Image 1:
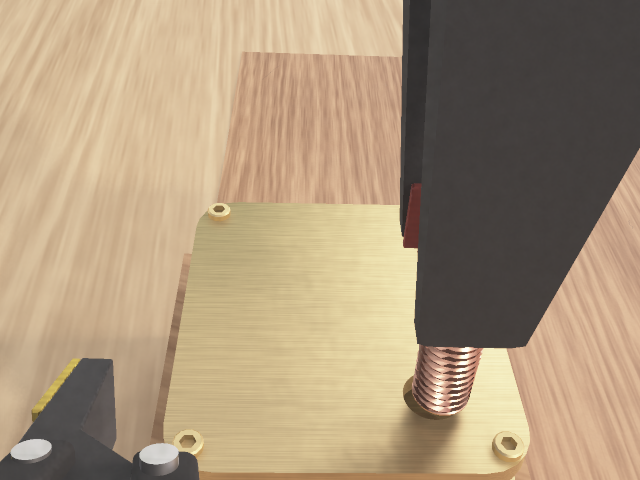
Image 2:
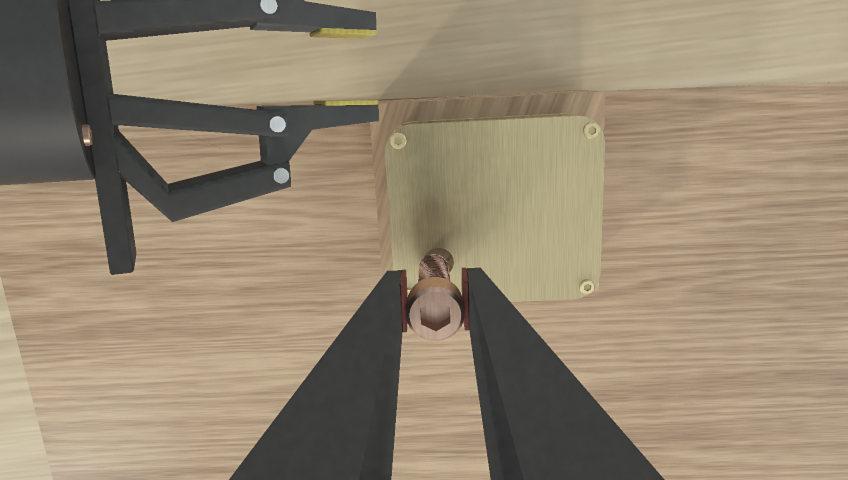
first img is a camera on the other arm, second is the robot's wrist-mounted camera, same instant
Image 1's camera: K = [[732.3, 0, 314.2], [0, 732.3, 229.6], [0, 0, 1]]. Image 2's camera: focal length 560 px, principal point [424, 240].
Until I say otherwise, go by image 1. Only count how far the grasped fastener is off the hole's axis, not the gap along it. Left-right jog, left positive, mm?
1 mm
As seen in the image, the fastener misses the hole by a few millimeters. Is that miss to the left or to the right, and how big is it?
To the right, 1 mm
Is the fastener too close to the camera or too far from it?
Too close
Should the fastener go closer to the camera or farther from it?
Farther
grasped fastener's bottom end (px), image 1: [440, 393]
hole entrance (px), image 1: [432, 395]
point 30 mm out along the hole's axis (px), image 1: [455, 292]
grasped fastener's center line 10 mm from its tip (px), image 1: [447, 360]
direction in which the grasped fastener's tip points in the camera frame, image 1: [-0.04, 0.77, 0.64]
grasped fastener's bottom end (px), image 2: [433, 267]
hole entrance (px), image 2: [438, 262]
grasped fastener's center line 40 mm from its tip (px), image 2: [435, 307]
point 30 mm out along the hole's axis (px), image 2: [440, 289]
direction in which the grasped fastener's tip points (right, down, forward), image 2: [0.01, -0.28, 0.96]
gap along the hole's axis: 3 mm
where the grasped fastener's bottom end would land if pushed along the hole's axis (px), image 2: [433, 264]
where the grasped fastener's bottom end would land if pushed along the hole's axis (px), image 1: [437, 402]
